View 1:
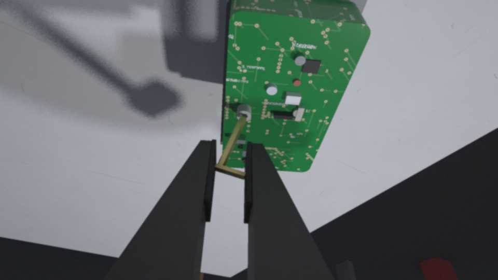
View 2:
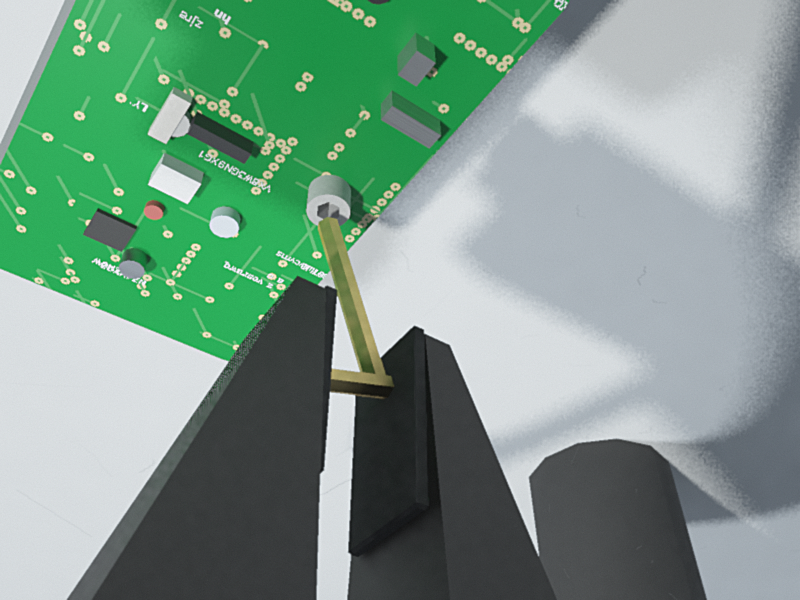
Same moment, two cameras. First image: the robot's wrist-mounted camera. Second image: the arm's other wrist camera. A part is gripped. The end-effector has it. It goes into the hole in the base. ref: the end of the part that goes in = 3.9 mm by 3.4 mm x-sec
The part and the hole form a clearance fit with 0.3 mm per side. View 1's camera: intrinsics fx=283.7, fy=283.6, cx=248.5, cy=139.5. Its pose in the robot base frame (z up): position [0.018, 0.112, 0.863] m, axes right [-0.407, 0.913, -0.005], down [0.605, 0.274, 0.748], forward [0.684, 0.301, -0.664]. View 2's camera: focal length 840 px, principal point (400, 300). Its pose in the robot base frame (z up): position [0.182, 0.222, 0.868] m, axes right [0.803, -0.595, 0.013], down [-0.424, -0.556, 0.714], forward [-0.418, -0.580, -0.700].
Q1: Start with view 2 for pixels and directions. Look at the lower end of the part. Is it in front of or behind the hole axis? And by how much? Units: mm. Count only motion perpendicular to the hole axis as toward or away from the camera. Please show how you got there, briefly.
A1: View 2: tip at (327, 223), hole at (328, 211)
View 1: tip at (243, 118), hole at (243, 116)
Let g be the gap along the axis, d the offset away from view 2's camera, and s the offset to the right in view 2
s ≈ 0.0 mm
In view 2 it looks 2.0 mm out along the axis: 0.64 g + 0.77 d = 2.0
In view 1 it looks 1.1 mm out along the axis: 0.69 g - 0.66 d + 0.3 s = 1.1
Solving: g = 2.3 mm, d = 0.7 mm
Answer: Behind, 0.7 mm
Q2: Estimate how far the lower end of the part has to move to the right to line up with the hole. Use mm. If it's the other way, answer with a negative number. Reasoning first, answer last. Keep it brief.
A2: Tip at (327, 223), hole at (328, 211)
Gap along the axis ≈ 2.3 mm
Pushed straight in, it lands at (327, 214)
Its miss has a component of 0.2 px to the left
Scale that way ≈ 5.63 px/mm
Offset = 0.2 / 5.63 = 0.0 mm
Answer: 0.0
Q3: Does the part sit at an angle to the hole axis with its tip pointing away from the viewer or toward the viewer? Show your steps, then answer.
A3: If it were straight, the part would be seen about 41° from end-on
It's seen about 49° from end-on
Its rear end leans 49 - 41 = 8° away from the viewer, so its tip points toward the viewer
Answer: Toward
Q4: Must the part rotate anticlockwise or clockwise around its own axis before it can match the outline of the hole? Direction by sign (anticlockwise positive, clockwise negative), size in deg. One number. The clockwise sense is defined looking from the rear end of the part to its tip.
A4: -1
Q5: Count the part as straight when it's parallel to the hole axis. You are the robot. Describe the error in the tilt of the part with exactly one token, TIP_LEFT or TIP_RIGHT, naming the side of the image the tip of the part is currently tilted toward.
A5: TIP_LEFT
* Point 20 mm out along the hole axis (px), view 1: (243, 144)
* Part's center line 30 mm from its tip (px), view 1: (223, 161)
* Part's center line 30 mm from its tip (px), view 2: (369, 363)
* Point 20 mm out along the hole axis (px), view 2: (322, 291)
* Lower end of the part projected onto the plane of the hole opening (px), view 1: (243, 115)
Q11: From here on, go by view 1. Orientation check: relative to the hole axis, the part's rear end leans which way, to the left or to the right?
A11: Left
